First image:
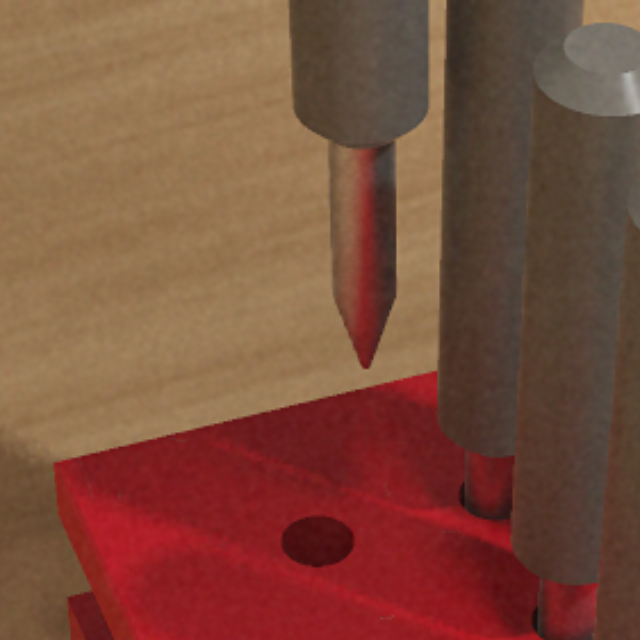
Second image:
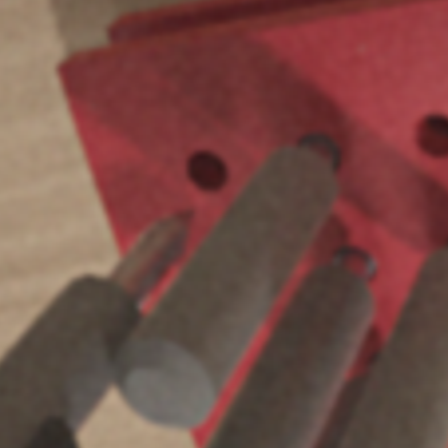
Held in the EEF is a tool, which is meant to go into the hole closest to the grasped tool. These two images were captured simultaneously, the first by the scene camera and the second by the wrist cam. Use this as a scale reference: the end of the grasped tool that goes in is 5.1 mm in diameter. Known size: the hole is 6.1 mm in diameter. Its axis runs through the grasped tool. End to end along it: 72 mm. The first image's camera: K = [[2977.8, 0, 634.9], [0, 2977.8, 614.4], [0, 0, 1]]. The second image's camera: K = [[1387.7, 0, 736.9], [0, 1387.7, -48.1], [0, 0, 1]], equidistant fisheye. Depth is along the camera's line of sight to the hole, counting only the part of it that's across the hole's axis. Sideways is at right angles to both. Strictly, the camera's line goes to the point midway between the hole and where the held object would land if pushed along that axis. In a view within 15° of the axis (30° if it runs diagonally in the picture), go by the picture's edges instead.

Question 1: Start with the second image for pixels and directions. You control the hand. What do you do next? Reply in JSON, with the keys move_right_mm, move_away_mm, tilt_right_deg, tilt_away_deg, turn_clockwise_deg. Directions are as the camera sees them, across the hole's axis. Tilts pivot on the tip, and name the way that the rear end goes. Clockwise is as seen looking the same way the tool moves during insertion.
{"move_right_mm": -1.6, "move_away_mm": 4.8, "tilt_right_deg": 1, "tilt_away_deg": -1, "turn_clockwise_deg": 0}
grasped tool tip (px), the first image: (365, 365)
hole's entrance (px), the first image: (317, 541)
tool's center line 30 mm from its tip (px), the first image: (360, 52)
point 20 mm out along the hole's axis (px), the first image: (314, 357)
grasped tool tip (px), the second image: (191, 210)
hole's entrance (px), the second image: (207, 171)
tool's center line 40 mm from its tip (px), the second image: (40, 393)
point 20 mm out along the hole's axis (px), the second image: (149, 241)
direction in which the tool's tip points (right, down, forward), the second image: [0.01, -0.26, 0.97]
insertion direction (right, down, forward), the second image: [0.00, -0.26, 0.97]
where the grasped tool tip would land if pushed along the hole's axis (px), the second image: (236, 155)
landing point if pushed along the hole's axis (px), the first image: (365, 514)

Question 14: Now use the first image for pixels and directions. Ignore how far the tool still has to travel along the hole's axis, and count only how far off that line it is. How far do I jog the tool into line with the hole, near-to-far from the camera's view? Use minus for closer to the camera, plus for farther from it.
-3.1 mm

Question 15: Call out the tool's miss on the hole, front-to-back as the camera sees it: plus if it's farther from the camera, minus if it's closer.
+3.1 mm

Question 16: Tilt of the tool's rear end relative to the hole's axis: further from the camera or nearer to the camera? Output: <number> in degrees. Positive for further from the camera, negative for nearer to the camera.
0
